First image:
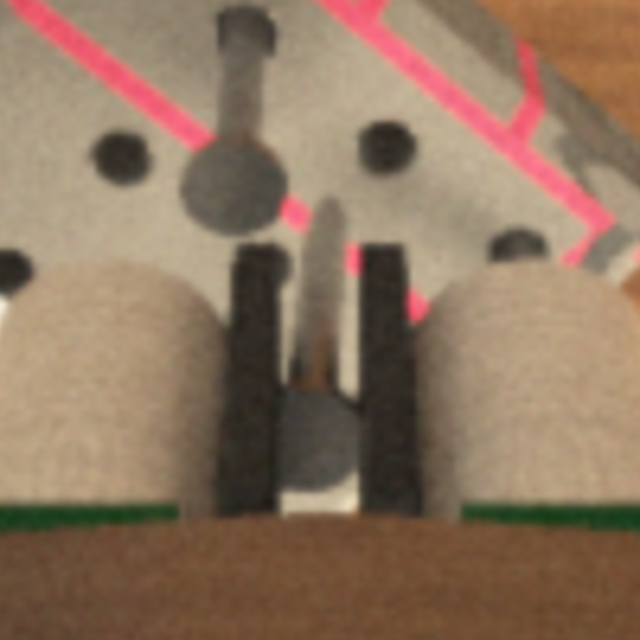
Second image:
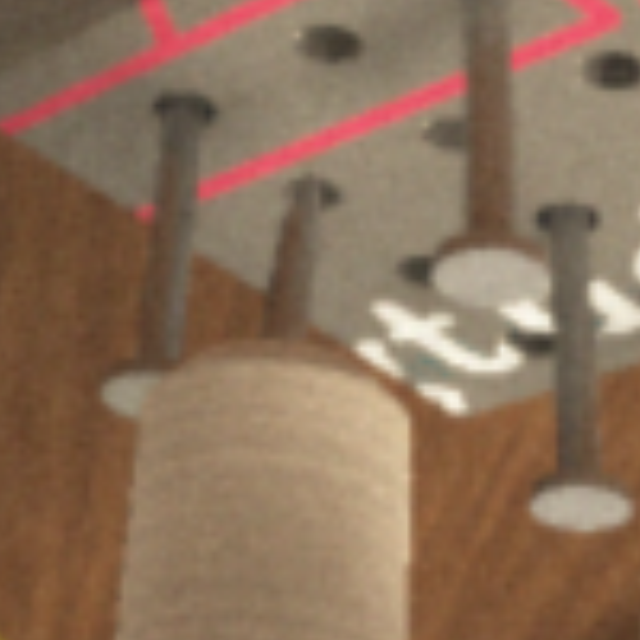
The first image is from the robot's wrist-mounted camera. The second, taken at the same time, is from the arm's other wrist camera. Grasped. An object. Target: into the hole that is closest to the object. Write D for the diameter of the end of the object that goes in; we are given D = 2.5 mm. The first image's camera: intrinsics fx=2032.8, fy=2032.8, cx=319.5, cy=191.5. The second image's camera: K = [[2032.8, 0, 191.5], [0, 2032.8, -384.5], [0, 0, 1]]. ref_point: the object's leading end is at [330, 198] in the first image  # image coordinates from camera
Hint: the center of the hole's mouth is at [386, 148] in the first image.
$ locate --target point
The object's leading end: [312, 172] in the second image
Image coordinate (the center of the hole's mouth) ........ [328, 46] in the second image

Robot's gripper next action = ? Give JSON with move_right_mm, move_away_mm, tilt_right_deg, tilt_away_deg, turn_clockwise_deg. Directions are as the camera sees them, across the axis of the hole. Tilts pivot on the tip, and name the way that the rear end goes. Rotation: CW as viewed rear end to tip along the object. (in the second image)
{"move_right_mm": 0.5, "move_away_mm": -3.4, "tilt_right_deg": 7, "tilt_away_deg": -2, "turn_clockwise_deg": 0}
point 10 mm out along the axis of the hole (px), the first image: [391, 236]
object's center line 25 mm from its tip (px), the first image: [308, 420]
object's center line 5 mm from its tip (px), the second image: [297, 254]
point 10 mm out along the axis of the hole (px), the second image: [319, 203]
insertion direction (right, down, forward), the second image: [0.09, -0.69, 0.72]
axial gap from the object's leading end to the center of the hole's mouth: 6.1 mm
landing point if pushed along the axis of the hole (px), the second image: [318, 79]
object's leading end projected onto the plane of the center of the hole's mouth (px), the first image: [330, 145]

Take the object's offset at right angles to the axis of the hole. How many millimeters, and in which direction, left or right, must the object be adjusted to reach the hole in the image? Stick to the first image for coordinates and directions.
3.4 mm, right

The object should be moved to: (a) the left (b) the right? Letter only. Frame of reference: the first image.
b

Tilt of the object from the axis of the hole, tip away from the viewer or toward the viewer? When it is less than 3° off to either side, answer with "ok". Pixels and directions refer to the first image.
away

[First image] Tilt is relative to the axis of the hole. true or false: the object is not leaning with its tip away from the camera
false

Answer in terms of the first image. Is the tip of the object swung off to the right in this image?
Yes.

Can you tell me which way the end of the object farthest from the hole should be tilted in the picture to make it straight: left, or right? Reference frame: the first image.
Right
